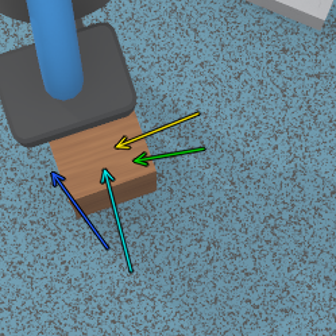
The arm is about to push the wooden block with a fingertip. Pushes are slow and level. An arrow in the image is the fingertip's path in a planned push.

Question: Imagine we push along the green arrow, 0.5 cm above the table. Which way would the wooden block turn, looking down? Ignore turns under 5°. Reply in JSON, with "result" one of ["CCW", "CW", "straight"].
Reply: {"result": "straight"}

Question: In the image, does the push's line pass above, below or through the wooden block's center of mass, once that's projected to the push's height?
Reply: Through it

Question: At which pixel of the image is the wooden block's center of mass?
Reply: (102, 158)

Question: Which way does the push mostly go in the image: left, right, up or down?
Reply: left

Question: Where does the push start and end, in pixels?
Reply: From (203, 148) to (135, 161)
